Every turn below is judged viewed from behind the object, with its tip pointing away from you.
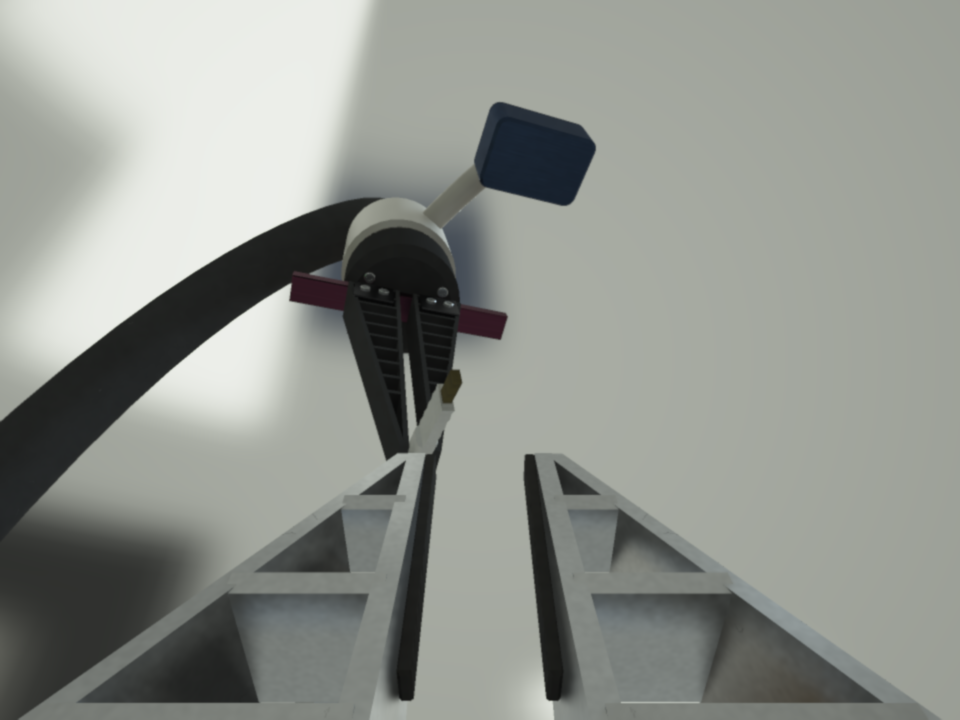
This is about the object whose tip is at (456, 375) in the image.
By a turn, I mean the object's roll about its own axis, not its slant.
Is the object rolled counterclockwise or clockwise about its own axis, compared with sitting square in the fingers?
clockwise
